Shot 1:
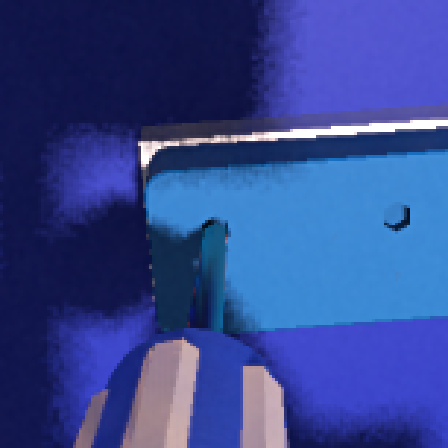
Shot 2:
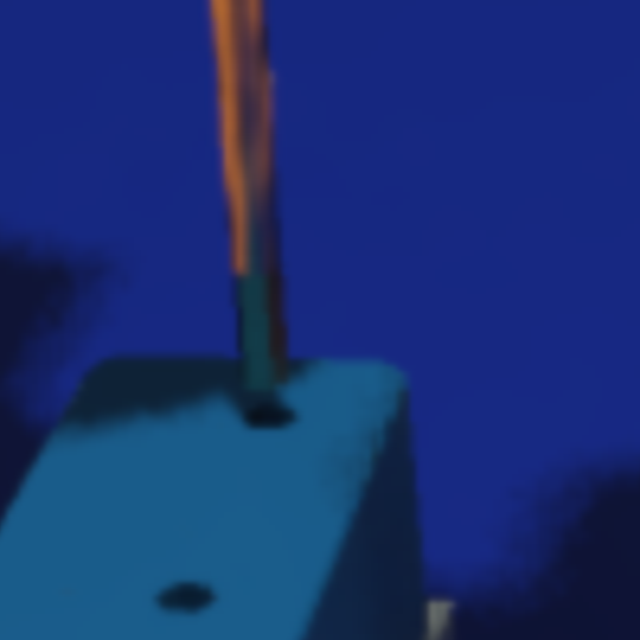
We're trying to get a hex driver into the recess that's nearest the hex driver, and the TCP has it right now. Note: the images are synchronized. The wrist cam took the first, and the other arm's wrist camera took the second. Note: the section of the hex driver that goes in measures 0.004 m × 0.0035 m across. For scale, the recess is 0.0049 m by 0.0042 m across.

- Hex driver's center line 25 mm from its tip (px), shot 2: [244, 78]

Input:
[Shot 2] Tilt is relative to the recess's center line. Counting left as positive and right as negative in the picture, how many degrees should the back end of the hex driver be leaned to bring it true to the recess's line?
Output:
2.4°
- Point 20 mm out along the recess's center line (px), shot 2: [242, 182]
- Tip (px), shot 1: [215, 235]
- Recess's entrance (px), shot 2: [269, 417]
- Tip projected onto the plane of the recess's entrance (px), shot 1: [215, 231]
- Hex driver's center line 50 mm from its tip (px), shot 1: [205, 318]
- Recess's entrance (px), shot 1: [215, 230]

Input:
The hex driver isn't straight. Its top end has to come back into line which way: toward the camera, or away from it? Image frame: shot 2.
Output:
toward
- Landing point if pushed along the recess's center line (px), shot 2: [269, 416]
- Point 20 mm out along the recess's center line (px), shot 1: [219, 261]
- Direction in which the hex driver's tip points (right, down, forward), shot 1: [0.01, -0.40, 0.92]
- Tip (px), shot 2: [265, 383]
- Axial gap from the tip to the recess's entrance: 3 mm

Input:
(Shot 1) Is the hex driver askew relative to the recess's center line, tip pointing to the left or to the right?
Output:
Right

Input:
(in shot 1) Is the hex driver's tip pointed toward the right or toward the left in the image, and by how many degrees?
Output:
Toward the right, 2.9°
